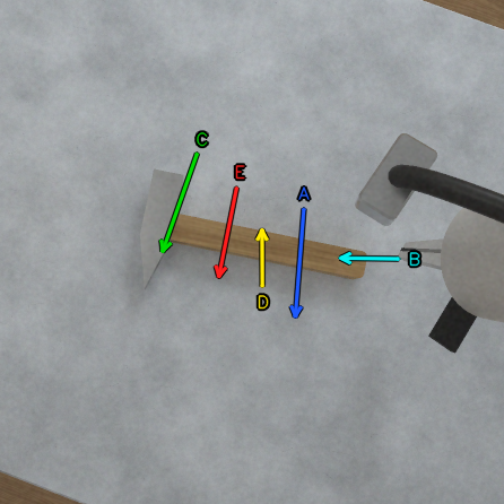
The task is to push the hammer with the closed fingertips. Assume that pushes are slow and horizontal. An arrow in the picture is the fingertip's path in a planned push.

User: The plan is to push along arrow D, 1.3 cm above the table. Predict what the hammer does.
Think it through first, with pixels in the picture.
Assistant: The push goes from (262, 285) to (262, 230).
In the picture, it goes mostly up.
The center of mass is at (169, 223).
The push's line passes right of the center of mass.
Pushing up, right of the center of mass, turns it counterclockwise.
Answer: It slides, and turns counterclockwise by about 20° (seen from above).
